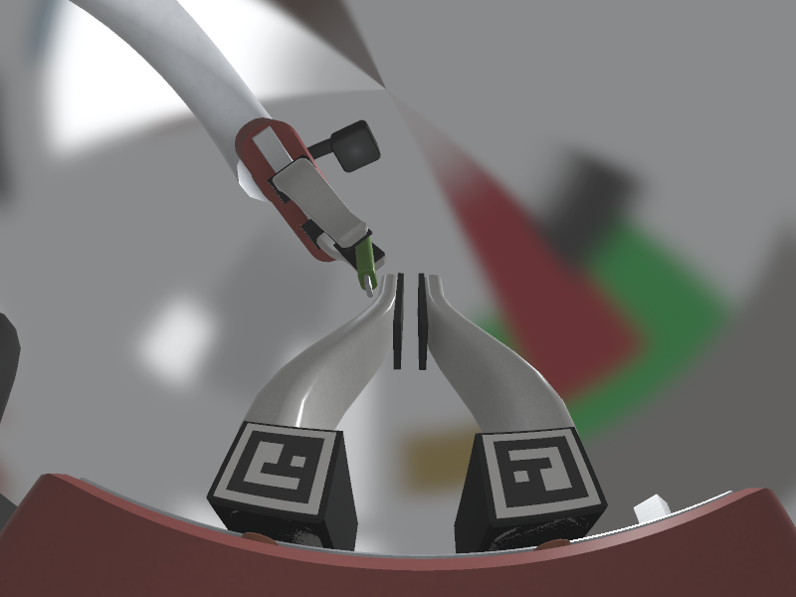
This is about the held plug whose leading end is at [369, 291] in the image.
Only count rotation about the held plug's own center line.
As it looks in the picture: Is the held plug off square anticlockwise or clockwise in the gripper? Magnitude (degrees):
14.6° clockwise

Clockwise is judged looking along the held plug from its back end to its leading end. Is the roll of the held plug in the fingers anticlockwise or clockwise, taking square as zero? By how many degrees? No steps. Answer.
14.6° anticlockwise

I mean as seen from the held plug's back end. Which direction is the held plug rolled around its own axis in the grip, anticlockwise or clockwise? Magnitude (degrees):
14.6° anticlockwise
